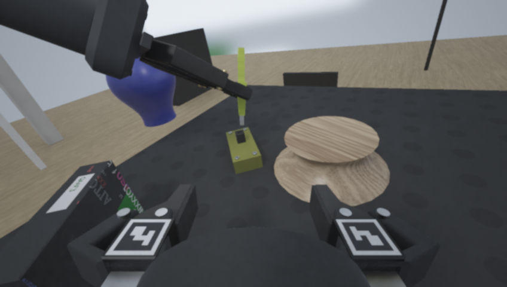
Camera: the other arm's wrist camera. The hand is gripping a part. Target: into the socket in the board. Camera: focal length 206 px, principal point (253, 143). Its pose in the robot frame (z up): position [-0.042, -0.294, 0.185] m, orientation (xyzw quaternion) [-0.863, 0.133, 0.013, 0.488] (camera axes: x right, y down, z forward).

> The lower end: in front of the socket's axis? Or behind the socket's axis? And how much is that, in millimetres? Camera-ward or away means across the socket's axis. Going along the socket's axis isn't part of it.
Can't tell exactly from this view: probably between 4 mm in front and 7 mm behind. A closer look or another angle would help.
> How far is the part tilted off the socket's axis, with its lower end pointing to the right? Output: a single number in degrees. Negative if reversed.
-10.7
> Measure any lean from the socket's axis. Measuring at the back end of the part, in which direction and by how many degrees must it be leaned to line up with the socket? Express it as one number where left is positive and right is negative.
+10.7°
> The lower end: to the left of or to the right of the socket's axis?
right
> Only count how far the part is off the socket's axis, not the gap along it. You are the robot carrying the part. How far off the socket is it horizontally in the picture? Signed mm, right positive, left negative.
+5 mm
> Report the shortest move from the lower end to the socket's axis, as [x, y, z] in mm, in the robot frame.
[-4.7, -0.4, 0.0]
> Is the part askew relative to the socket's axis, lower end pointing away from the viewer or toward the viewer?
toward
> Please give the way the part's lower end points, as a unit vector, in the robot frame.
[-0.20, -0.20, -0.96]
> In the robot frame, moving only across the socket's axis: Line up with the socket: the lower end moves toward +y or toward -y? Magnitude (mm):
Hard to tell from this view: probably between 8 mm -y and 3 mm +y. I'd look again from closer, or from another side.
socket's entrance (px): (239, 132)
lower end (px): (241, 124)
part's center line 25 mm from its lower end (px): (241, 103)
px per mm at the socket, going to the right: 0.8
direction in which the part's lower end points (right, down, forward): [0.00, 0.95, 0.31]
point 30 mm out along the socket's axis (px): (234, 108)
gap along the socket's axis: 8 mm
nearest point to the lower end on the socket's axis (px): (238, 125)
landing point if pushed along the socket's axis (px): (243, 131)
